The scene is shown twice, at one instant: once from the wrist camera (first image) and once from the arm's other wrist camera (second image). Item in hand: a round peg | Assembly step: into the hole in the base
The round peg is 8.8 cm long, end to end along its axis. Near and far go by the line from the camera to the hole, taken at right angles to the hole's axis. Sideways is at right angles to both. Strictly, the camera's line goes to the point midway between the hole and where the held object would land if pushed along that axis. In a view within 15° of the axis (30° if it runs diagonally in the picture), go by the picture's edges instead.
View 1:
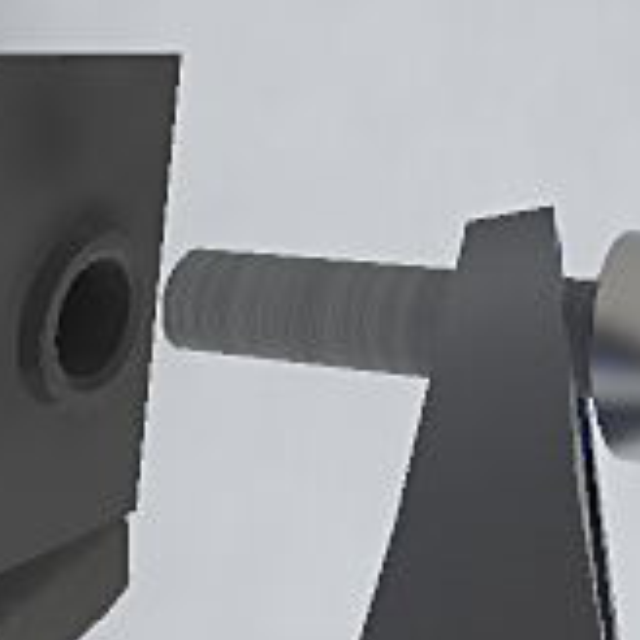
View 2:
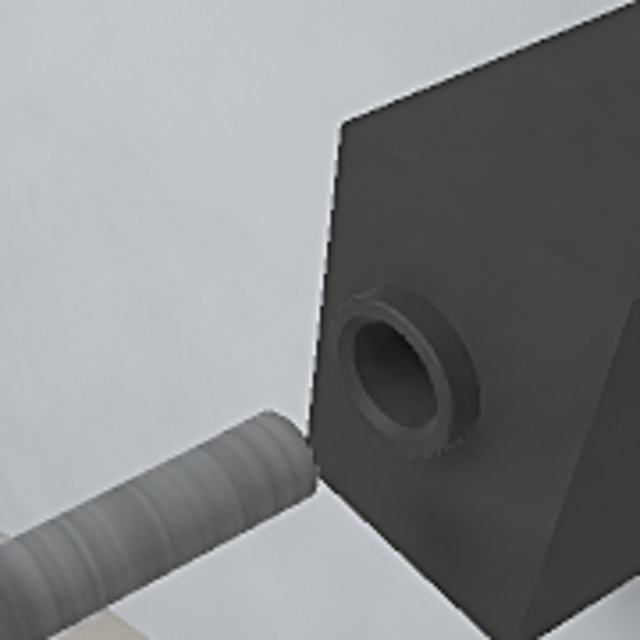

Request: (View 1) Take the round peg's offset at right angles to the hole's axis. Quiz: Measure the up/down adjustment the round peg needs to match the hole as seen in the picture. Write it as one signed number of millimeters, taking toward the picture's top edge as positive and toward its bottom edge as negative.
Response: -4 mm
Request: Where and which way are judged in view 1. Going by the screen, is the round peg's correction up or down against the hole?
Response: The correction is down on the screen.
